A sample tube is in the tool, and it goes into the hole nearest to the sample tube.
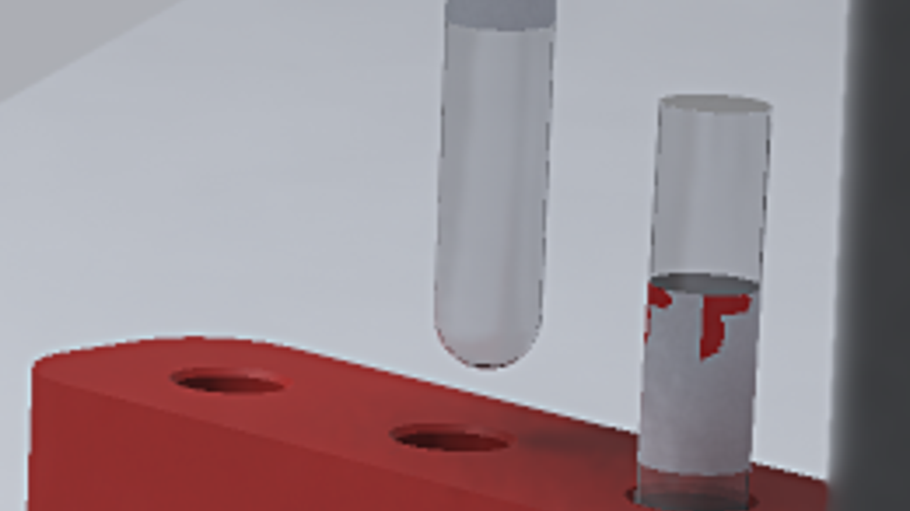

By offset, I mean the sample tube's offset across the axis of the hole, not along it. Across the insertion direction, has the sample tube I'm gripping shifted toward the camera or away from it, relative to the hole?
It has shifted toward the camera.
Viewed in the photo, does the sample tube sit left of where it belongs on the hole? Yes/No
No
